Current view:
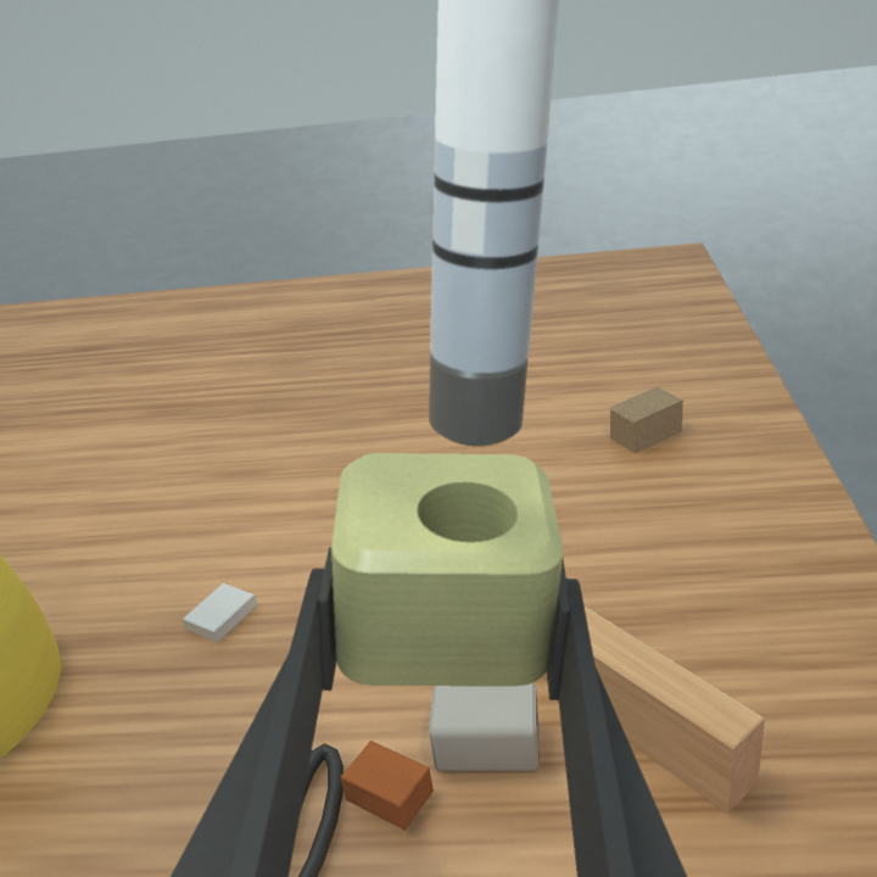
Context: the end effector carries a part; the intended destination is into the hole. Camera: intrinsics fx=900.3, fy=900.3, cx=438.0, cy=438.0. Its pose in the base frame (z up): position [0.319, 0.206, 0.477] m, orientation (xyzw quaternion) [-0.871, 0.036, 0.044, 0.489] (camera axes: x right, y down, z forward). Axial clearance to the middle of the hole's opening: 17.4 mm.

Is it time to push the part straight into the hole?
Yes. It's lined up and straight, so guide it straight in.
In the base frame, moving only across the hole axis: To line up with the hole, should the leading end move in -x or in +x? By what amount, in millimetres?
-x, 0.5 mm
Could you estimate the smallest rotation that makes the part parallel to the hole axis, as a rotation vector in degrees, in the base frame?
[0, 0, 0]
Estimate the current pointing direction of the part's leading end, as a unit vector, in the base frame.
[-0.14, 0.01, -0.99]
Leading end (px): (475, 424)
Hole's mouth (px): (467, 510)
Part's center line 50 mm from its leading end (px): (493, 96)
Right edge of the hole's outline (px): (517, 513)
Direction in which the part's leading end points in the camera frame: [-0.03, 0.85, 0.53]
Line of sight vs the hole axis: 53°
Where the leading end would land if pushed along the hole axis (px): (470, 511)
